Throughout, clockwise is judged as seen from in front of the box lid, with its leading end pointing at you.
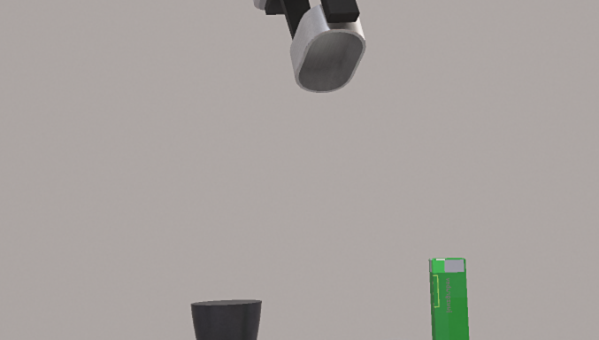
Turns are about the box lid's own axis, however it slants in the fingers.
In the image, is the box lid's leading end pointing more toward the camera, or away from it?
toward
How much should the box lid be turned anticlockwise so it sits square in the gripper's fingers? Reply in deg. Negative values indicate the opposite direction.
4.6
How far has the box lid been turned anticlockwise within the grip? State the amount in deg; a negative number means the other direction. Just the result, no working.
-4.6
